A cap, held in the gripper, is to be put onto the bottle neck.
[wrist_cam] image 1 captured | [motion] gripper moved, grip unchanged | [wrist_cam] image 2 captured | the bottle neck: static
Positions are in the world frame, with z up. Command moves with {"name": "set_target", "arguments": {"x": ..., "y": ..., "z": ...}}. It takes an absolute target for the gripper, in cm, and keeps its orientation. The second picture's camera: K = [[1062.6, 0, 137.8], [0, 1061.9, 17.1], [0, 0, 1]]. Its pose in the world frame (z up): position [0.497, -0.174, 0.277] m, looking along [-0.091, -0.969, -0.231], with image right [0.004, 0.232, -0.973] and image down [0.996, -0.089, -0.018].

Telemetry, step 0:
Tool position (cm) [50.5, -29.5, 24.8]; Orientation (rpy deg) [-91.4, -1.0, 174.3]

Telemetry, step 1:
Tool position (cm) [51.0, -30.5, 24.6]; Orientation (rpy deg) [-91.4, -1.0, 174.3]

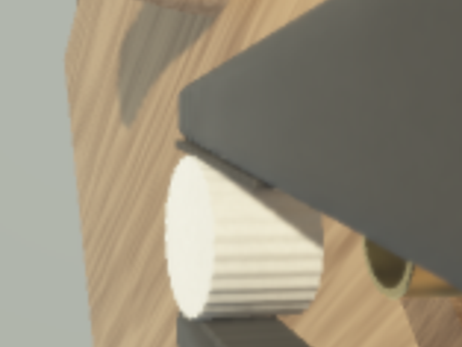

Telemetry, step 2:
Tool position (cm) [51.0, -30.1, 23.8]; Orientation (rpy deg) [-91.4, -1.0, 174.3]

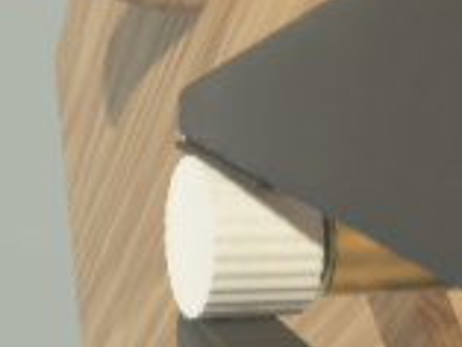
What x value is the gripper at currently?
51.0 cm

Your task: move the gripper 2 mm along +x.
{"name": "set_target", "arguments": {"x": 51.2, "y": -30.1, "z": 23.8}}

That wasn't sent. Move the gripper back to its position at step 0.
{"name": "set_target", "arguments": {"x": 50.5, "y": -29.5, "z": 24.8}}
